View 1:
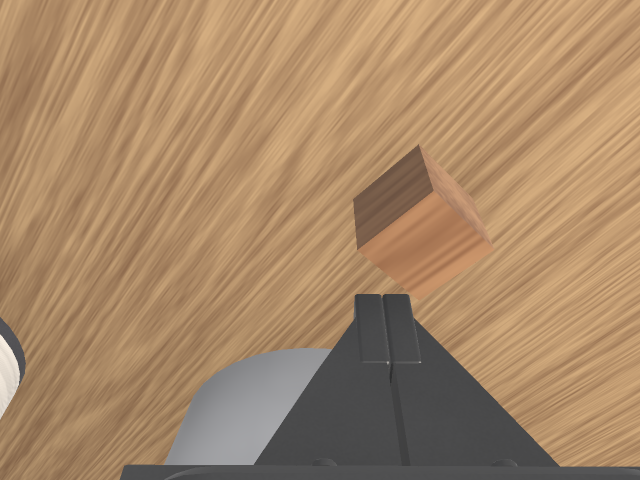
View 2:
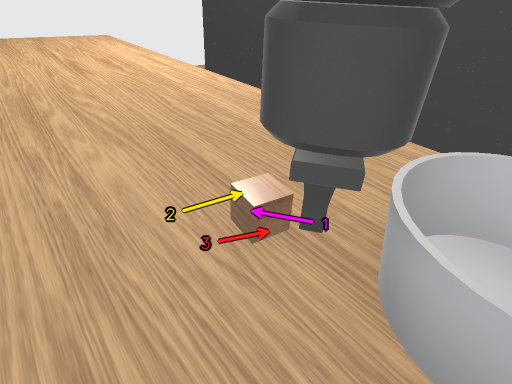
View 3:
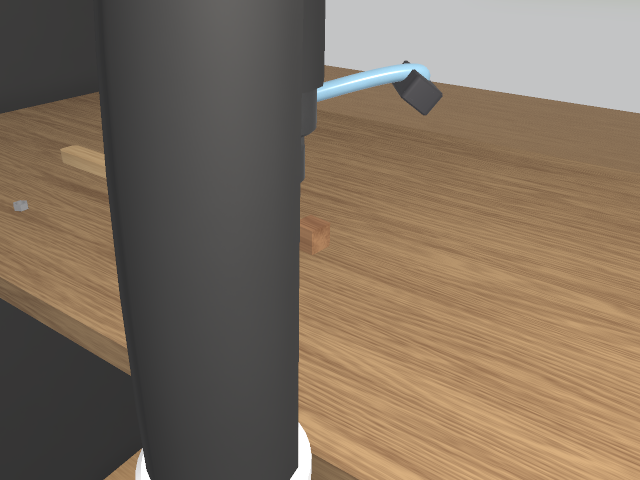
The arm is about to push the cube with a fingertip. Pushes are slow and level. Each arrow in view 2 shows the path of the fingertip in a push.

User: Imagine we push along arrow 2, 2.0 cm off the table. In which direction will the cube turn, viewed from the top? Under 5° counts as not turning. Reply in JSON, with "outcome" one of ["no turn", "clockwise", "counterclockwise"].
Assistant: {"outcome": "clockwise"}
